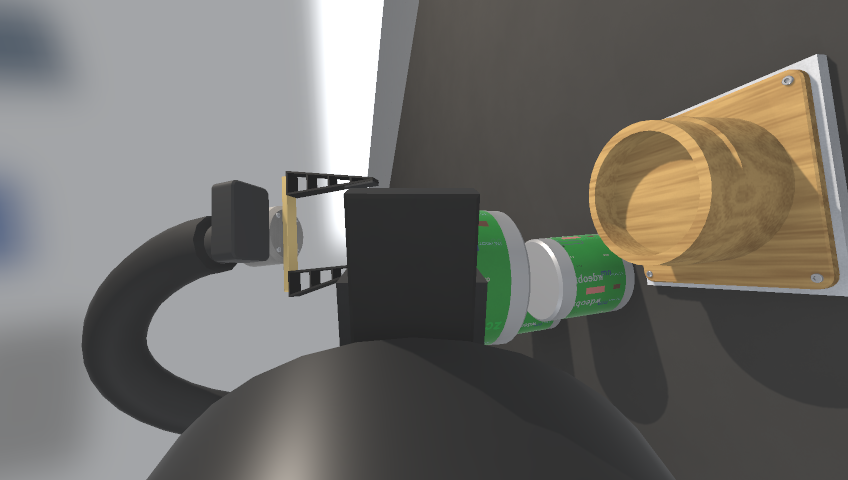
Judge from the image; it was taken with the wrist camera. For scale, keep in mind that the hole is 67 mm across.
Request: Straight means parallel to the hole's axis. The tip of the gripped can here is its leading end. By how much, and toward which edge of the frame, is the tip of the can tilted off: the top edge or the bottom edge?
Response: 5° toward the bottom edge
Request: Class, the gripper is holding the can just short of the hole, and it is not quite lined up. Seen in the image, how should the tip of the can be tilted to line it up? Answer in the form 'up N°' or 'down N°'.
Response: up 5°
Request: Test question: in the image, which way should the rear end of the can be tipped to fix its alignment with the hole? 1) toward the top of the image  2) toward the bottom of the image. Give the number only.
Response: 2
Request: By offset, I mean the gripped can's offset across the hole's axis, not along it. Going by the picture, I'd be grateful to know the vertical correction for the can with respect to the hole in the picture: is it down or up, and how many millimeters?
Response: Up, 36 mm
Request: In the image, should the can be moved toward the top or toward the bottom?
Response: Top
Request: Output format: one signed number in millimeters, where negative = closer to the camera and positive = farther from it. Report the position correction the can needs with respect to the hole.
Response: -10
